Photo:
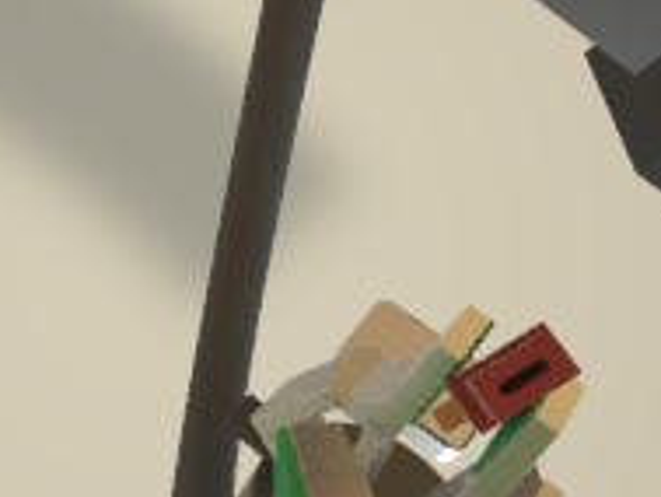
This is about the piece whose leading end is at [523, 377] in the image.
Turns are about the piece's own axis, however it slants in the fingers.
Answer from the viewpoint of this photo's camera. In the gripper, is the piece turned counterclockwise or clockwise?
clockwise
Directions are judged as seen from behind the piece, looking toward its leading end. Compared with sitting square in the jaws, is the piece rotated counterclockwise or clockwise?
counterclockwise
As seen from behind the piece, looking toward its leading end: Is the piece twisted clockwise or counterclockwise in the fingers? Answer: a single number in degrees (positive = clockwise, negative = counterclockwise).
-18
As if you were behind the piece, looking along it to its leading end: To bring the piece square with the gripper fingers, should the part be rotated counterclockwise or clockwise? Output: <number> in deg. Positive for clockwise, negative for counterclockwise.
18
